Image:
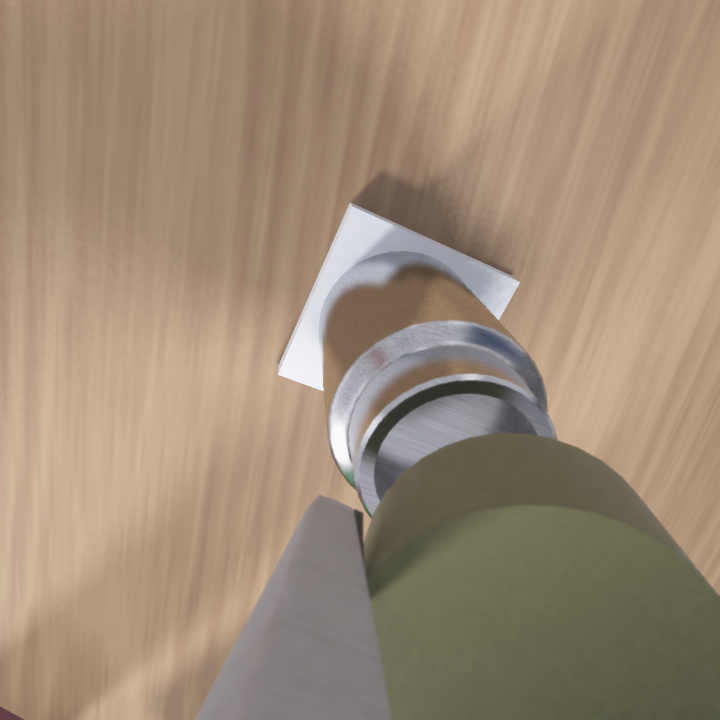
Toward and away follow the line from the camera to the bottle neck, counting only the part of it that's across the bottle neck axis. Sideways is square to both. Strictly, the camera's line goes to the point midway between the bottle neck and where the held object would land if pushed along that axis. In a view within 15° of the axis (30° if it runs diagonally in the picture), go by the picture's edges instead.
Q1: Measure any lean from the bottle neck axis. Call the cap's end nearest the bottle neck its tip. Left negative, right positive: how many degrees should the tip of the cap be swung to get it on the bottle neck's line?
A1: -7°
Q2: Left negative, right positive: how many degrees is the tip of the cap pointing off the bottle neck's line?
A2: 7°
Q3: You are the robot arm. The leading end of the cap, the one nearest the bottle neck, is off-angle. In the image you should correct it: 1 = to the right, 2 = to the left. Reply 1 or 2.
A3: 2
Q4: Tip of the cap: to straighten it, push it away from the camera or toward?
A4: Toward
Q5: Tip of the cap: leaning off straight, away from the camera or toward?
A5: Away
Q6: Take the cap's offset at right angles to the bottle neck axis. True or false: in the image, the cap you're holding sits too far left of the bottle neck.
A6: False
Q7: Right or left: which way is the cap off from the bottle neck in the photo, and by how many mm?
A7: Right, 1 mm
